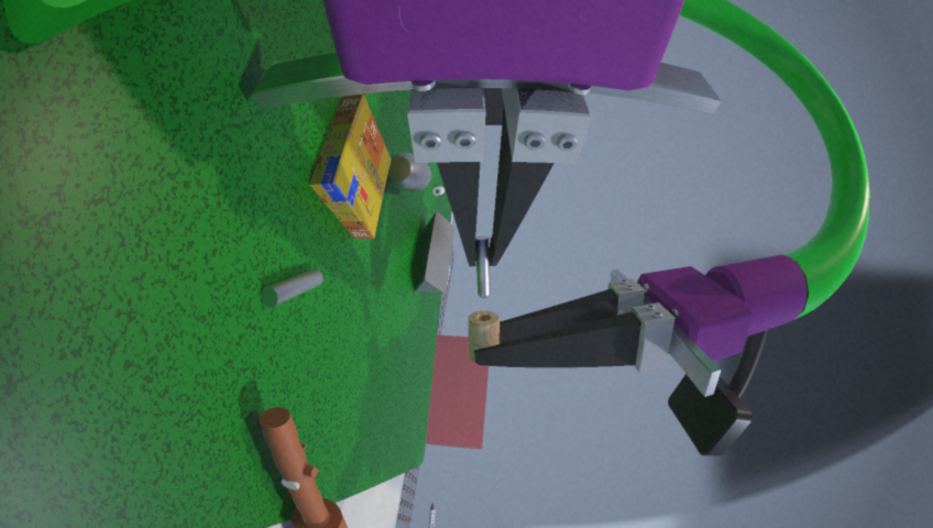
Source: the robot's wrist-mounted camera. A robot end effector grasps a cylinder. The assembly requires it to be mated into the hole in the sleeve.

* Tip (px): (484, 297)
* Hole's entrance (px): (483, 317)
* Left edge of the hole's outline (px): (477, 317)
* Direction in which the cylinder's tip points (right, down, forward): [0.05, 0.95, 0.32]
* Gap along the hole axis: 11.6 mm
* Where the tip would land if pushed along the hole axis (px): (484, 318)
